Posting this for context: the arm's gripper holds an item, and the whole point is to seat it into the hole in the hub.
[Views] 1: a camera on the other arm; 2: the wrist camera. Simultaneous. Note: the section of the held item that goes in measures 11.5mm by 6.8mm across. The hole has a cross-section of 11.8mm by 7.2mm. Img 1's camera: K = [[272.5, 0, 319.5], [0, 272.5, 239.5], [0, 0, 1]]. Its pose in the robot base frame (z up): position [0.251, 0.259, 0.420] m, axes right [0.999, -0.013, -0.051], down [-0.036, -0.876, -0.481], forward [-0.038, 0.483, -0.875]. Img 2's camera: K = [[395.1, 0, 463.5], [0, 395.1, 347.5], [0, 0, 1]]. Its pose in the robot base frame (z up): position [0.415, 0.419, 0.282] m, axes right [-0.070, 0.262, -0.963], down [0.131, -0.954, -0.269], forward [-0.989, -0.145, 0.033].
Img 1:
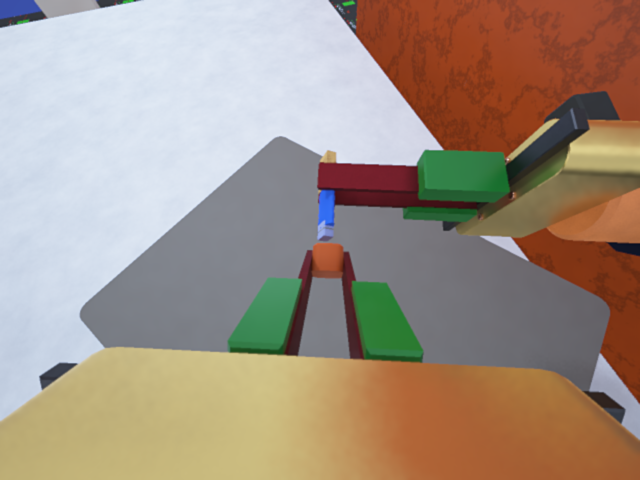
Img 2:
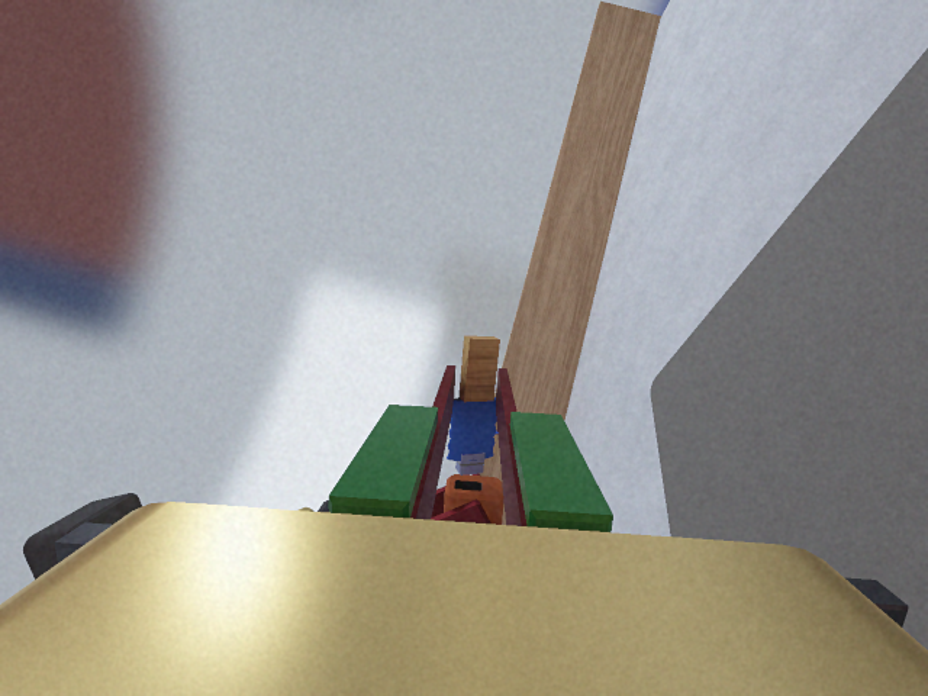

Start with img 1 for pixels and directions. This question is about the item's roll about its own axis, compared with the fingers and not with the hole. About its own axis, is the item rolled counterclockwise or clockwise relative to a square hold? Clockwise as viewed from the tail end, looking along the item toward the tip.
Counterclockwise

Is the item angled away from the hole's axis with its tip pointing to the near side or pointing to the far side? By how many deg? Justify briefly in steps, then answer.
Tip at (325, 238)
50 mm back along its center line: (327, 169)
If it were straight, that would be at (328, 168)
The difference has a component of 0.8 px to the far side
At about 0.8 px/mm, that's 0.8 / 0.8 = 1.0 mm
Its tail end leans asin(1.0 / 50) = 1° that way, so its tip points to the near side
=> Near side, 1 deg

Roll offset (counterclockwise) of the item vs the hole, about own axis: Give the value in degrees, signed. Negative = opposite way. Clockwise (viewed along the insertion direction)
22

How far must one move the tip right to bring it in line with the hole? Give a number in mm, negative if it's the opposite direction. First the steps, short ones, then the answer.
Tip at (325, 238), hole at (330, 247)
Gap along the axis ≈ 5.3 mm
Pushed straight in, it lands at (325, 246)
Its miss has a component of 5.4 px left
Scale that way ≈ 1.61 px/mm
Offset = 5.4 / 1.61 = 3.4 mm
=> 3.4
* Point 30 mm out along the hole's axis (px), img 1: (332, 203)
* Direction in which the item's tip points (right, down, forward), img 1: [-0.04, 0.95, -0.32]
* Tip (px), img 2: (469, 470)
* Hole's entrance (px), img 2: (468, 485)
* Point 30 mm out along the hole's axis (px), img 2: (472, 421)
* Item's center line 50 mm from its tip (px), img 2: (479, 362)
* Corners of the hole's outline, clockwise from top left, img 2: (455, 480), (481, 482), (481, 491), (454, 488)
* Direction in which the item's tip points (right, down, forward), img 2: [-0.09, 0.98, 0.20]
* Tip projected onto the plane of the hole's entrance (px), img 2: (468, 481)
